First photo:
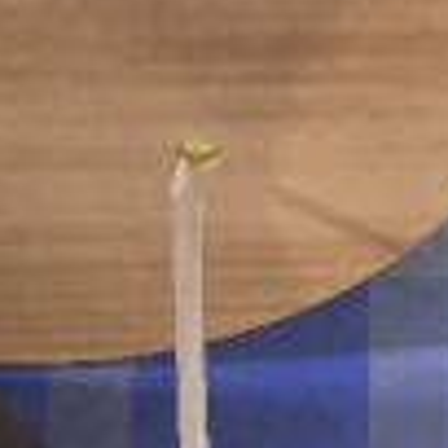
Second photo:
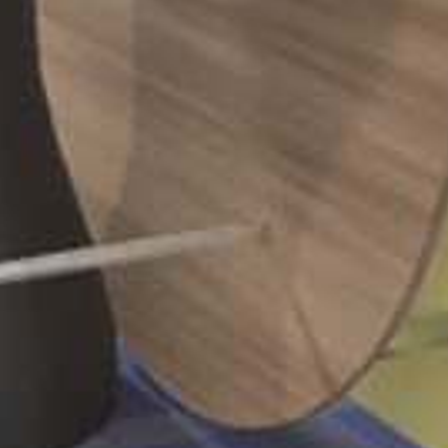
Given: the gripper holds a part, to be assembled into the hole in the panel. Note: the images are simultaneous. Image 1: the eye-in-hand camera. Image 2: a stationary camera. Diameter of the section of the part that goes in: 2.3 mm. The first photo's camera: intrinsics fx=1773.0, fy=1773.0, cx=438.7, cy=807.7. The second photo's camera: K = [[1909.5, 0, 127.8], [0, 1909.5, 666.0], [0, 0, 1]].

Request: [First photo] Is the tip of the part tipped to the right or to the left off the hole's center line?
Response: left

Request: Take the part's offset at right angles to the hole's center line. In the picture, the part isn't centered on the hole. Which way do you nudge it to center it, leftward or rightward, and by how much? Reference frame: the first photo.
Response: Rightward, 1.2 mm

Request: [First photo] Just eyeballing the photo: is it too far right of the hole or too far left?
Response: It's too far left.
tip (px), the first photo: (183, 159)
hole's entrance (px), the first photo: (197, 154)
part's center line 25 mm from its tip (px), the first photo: (191, 397)
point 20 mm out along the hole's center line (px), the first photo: (187, 342)
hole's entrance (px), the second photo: (267, 238)
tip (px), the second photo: (255, 231)
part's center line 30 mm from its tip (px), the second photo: (46, 265)
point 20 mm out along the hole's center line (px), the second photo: (124, 257)
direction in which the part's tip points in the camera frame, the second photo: [0.85, -0.24, 0.47]
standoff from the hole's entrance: 1.1 mm
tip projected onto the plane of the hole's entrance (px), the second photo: (263, 229)
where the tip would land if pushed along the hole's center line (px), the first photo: (184, 149)
